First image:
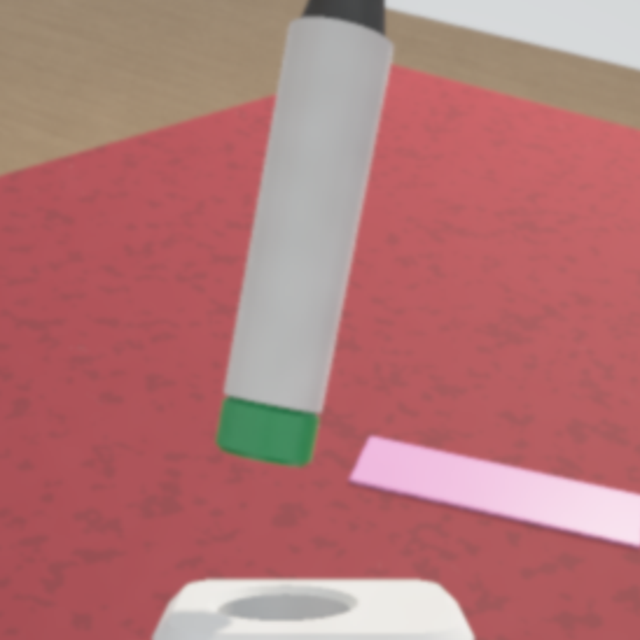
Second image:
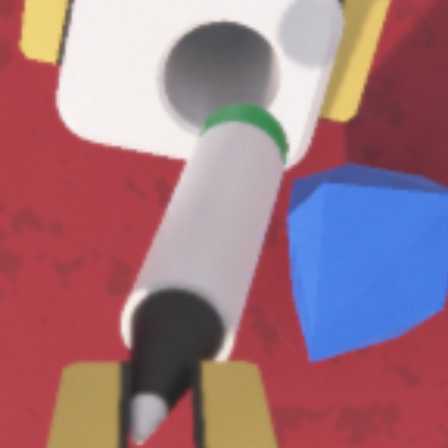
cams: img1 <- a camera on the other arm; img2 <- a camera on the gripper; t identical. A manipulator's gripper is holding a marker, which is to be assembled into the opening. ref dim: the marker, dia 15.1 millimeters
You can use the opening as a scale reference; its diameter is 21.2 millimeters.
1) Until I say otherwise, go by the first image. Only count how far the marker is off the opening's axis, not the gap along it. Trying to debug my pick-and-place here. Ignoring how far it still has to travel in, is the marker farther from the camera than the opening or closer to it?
Farther
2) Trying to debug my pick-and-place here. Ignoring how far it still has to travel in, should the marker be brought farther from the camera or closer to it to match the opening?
Closer
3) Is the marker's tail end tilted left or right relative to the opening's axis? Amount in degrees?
Right, 11.3 degrees
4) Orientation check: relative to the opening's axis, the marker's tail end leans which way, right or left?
Right
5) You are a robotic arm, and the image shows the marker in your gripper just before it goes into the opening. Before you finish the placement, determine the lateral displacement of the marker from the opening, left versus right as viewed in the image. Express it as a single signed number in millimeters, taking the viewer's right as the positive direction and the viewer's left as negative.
-3.1 mm
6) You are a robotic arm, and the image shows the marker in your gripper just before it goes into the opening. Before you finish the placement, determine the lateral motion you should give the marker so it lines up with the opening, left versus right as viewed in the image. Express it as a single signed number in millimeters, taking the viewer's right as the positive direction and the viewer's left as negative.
+3.1 mm
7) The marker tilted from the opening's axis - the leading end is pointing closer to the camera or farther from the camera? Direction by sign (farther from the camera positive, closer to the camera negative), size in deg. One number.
-2.1
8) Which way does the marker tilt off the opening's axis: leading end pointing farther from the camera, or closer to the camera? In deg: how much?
Closer, 2.1 degrees
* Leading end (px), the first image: (262, 458)
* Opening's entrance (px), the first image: (283, 601)
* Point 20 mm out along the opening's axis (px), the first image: (282, 475)
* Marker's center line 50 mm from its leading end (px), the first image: (326, 117)
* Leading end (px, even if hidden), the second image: (244, 143)
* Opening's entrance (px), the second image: (222, 80)
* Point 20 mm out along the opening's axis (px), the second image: (227, 125)
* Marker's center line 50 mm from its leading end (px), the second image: (191, 290)
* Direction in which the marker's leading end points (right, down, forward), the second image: [0.20, -0.51, 0.84]
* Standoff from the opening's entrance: 0.0225 m
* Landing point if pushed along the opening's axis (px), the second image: (237, 91)
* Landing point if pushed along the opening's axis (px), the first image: (263, 599)
